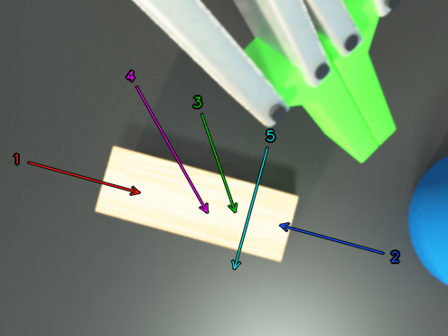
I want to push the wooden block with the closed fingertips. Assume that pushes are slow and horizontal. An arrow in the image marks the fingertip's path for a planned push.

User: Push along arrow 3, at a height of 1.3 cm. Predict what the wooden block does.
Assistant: It slides, and turns clockwise by about 20° (seen from above).
